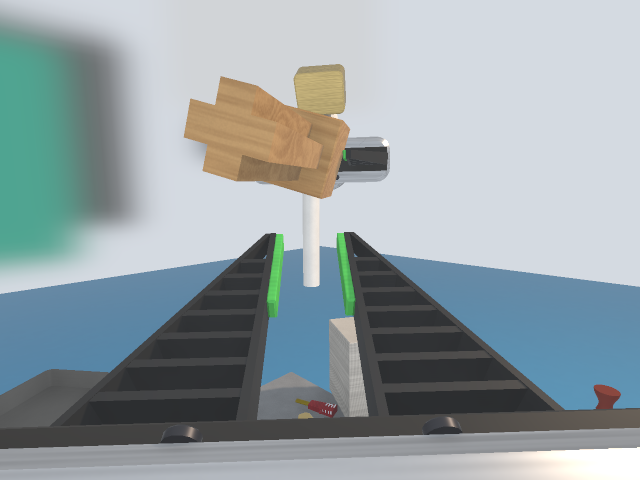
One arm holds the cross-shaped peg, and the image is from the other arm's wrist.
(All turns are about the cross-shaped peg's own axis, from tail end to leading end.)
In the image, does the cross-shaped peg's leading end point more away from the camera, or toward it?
toward
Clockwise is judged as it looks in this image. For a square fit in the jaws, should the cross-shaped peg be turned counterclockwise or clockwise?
counterclockwise
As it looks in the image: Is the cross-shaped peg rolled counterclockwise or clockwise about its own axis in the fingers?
clockwise
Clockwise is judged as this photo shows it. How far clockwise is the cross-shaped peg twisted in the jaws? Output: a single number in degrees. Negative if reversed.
17
